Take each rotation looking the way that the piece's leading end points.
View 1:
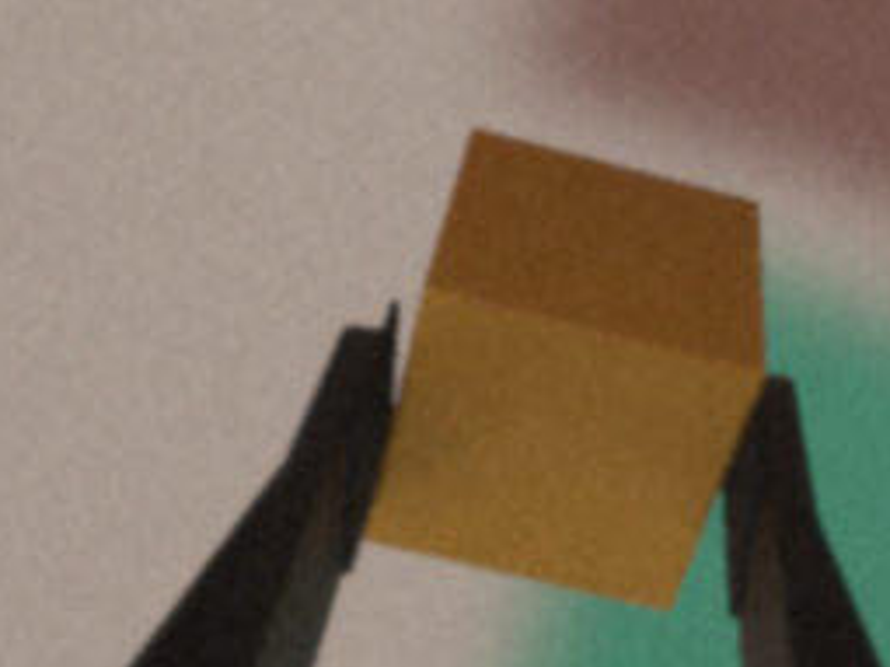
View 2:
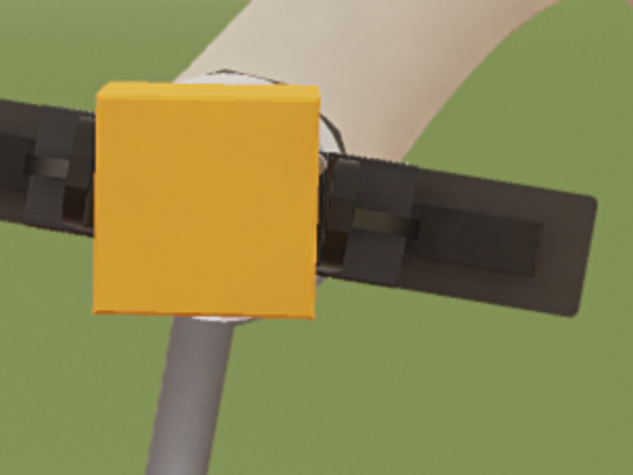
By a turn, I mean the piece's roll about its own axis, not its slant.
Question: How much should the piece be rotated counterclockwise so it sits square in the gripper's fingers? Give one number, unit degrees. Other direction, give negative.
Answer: 8
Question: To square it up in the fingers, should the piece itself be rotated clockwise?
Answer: No
